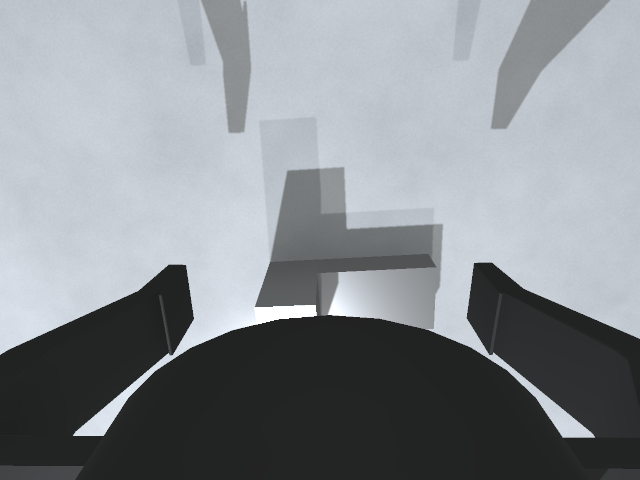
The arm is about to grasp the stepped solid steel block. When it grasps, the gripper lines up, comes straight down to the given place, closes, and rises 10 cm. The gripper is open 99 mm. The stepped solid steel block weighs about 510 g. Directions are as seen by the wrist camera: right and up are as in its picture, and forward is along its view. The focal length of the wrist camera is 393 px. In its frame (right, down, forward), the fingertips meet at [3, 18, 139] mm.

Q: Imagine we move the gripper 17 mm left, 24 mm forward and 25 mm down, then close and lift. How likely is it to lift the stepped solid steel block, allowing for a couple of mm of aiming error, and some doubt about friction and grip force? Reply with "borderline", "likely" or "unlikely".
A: borderline
